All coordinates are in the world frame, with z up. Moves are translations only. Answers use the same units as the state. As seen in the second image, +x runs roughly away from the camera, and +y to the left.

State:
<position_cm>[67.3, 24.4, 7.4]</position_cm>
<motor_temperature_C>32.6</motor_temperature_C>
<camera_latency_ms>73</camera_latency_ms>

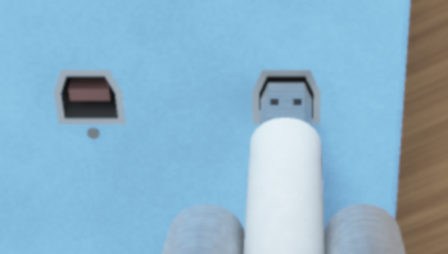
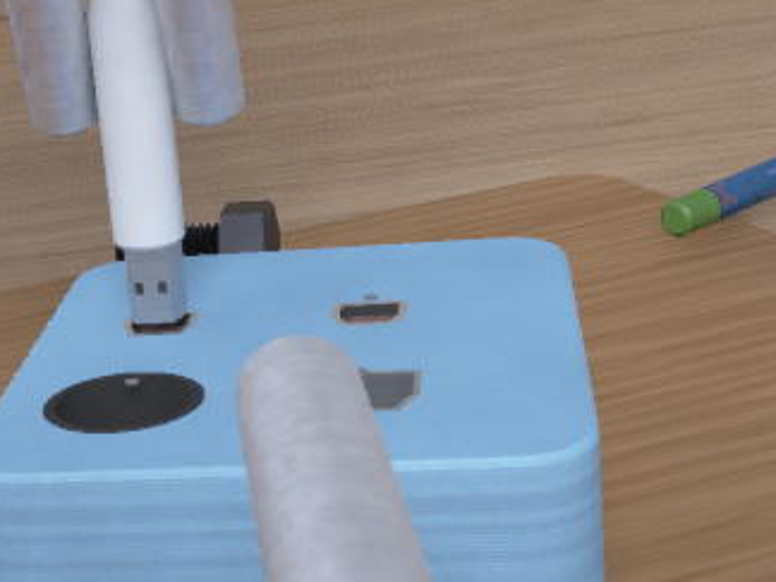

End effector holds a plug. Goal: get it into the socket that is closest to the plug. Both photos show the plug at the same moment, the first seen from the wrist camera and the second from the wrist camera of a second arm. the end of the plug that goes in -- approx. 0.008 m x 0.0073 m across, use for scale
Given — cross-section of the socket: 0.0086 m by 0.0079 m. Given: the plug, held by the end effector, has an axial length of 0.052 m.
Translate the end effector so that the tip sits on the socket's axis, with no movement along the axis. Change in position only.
[0.0, 0.0, 0.0]
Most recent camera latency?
73 ms
